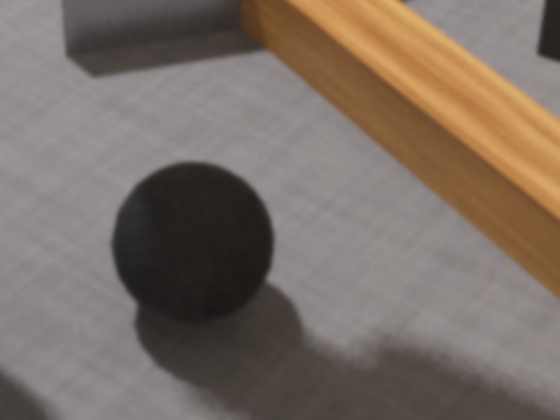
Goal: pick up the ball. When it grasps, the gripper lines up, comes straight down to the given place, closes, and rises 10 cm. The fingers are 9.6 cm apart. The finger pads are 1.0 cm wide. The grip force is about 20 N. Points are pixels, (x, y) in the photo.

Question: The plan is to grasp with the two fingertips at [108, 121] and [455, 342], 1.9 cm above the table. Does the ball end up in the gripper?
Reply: No
